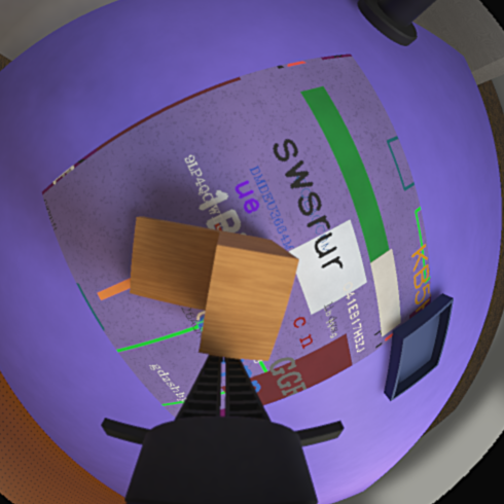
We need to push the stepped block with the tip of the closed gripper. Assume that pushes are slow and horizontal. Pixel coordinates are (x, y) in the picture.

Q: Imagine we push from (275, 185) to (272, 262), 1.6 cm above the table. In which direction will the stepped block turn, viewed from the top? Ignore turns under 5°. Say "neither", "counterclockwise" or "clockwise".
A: clockwise
